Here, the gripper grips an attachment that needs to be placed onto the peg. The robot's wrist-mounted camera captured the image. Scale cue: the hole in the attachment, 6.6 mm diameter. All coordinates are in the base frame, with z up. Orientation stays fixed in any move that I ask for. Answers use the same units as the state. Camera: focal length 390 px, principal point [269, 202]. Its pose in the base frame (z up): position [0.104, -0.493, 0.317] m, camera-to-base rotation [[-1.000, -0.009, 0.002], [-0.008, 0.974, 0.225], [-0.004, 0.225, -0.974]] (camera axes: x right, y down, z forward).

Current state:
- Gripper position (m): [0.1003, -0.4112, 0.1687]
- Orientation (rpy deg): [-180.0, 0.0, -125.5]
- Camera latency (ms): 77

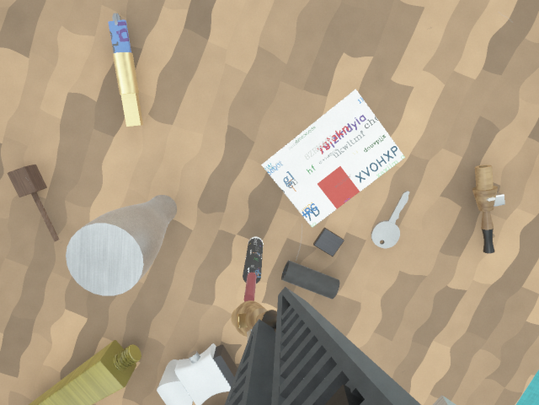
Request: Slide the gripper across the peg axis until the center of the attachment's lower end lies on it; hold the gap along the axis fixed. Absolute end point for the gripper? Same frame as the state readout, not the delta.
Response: [0.0969, -0.4138, 0.1687]
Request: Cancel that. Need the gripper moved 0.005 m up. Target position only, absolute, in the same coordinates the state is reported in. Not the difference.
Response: [0.1003, -0.4112, 0.1737]
